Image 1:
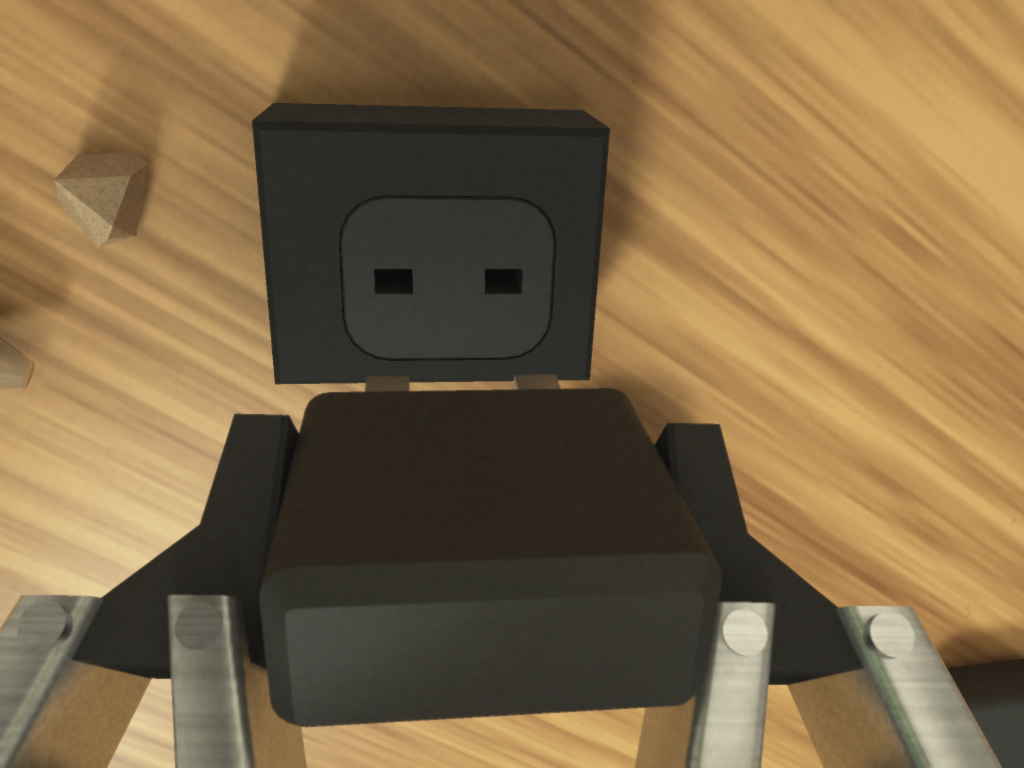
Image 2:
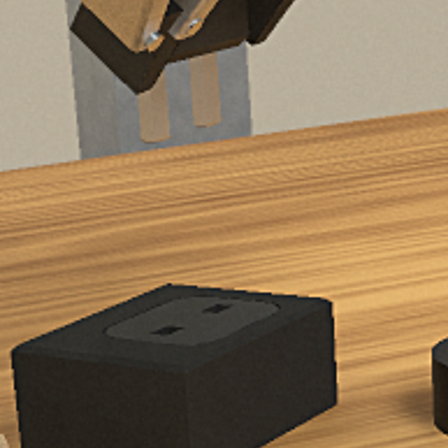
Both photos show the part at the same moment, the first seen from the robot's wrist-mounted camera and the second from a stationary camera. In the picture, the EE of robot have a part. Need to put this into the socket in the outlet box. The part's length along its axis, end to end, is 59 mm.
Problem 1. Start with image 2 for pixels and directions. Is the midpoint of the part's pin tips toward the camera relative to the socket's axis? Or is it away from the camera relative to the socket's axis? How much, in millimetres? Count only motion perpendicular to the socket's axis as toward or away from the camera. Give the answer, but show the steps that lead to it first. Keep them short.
Image 2: tip at (182, 132), socket at (192, 319)
Image 1: tip at (461, 386), socket at (449, 281)
Let g be the gap along the axis, d the offset away from image 2's camera, and s the offset to the right in image 2
s ≈ 1.1 mm
In image 2 it looks 45.5 mm out along the axis: 0.97 g + 0.26 d = 45.5
In image 1 it looks -0.3 mm across the axis (right is positive): 0.88 d + 0.47 s = -0.3
Solving: g = 47.2 mm, d = -0.9 mm
=> Toward, 0.9 mm
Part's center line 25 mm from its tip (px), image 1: (472, 469)
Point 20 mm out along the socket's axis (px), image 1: (453, 315)
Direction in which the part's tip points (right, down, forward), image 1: [-0.11, -0.41, 0.90]
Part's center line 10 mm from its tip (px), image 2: (179, 91)
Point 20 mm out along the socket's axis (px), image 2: (186, 241)
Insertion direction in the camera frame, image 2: [0.08, 0.94, 0.32]
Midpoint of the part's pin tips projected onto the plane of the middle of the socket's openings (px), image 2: (196, 320)
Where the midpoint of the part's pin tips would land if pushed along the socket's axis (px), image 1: (448, 288)

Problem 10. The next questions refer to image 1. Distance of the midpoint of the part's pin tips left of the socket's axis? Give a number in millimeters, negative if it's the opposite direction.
0.3
